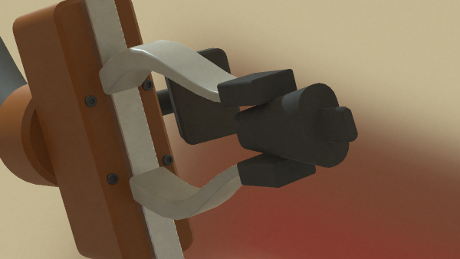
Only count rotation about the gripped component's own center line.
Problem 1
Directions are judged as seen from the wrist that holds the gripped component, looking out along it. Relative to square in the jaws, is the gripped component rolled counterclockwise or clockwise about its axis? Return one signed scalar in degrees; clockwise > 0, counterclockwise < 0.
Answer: +4
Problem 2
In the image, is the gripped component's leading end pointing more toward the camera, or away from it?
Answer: Toward
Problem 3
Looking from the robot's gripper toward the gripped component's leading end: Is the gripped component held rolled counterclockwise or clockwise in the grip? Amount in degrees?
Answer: Clockwise, 4 degrees
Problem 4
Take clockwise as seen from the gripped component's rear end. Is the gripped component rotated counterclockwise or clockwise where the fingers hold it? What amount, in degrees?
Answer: Clockwise, 4 degrees
